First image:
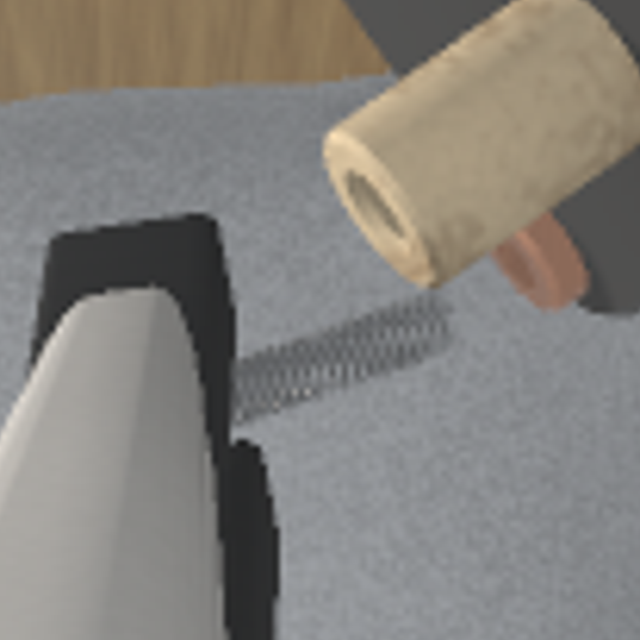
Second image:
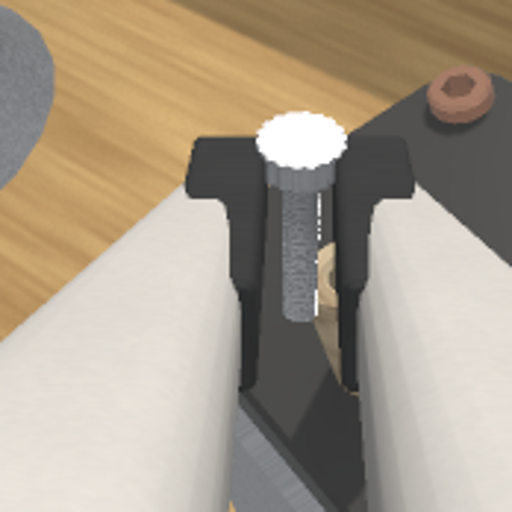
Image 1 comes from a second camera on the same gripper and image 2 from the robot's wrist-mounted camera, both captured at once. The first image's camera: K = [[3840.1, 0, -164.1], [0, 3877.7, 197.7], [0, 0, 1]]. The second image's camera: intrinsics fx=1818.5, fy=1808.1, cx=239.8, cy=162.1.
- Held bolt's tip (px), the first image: (446, 318)
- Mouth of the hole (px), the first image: (377, 214)
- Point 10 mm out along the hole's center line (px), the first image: (199, 340)
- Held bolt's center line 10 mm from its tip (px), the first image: (241, 391)
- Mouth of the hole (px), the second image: (346, 272)
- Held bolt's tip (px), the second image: (300, 311)
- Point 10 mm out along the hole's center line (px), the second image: (317, 194)
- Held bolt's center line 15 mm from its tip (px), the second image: (301, 177)
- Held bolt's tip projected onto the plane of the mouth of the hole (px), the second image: (302, 315)
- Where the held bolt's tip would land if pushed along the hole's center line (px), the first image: (455, 312)
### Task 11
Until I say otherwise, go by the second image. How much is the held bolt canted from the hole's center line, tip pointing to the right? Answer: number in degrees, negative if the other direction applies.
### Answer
-16
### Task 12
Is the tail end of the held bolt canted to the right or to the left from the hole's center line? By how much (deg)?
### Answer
Right, 16°
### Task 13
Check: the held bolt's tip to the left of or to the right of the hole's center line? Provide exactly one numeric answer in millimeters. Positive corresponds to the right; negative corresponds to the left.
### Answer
-4.9
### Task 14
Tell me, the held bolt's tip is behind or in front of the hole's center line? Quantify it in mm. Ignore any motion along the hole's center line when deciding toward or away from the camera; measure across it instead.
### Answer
In front, 2.8 mm
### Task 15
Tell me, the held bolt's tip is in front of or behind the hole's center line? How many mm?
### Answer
In front, 2.8 mm
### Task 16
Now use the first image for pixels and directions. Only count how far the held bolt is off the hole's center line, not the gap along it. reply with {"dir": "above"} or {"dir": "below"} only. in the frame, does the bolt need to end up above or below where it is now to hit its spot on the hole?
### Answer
{"dir": "above"}
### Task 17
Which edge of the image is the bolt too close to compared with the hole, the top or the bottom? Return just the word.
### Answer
bottom
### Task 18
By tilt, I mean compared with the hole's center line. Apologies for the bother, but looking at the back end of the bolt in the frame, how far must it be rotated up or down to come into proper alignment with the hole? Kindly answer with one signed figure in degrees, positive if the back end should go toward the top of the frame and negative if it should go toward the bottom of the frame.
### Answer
-15°
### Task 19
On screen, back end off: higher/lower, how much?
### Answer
Higher, 15°
